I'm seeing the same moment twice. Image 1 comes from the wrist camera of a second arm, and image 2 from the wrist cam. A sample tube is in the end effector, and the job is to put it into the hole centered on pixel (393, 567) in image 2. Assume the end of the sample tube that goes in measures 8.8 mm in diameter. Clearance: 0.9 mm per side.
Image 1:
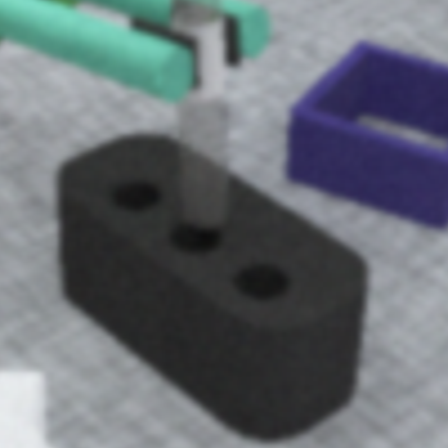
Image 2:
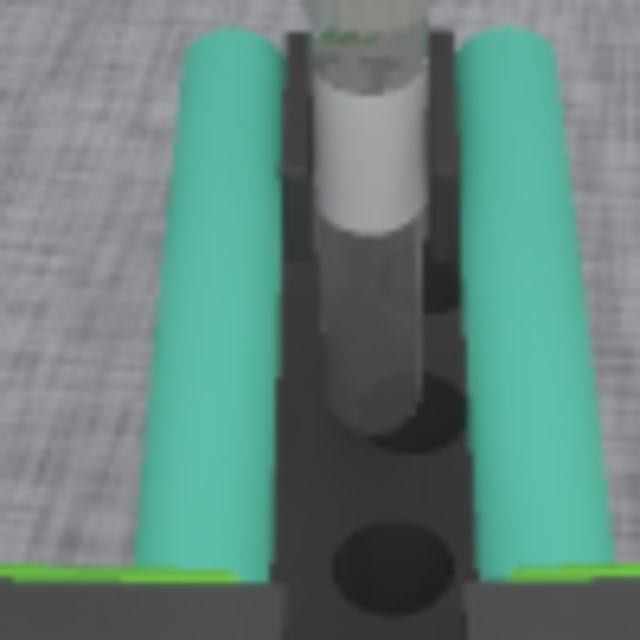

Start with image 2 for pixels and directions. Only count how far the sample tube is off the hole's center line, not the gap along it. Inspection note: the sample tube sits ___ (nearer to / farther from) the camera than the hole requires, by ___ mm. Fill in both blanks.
Farther from, 17.6 mm

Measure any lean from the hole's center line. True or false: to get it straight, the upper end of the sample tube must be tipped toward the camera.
False

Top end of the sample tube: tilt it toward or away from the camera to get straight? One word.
away
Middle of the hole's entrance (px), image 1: (136, 195)
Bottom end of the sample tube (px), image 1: (207, 226)
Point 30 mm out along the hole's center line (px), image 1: (135, 64)
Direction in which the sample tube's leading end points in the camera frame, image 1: [0.08, 0.84, 0.54]
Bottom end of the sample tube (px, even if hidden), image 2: (372, 416)
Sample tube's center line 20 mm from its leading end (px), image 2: (371, 274)
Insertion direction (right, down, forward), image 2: [0.01, 0.83, 0.55]
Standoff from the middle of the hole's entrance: 0.2 mm
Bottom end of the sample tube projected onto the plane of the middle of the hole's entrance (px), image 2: (372, 417)
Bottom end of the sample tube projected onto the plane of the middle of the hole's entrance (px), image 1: (207, 227)

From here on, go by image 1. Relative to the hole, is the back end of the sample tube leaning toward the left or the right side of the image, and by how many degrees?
Toward the left side, 4 degrees

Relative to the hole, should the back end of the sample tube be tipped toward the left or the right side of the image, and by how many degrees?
Toward the right side, 4 degrees
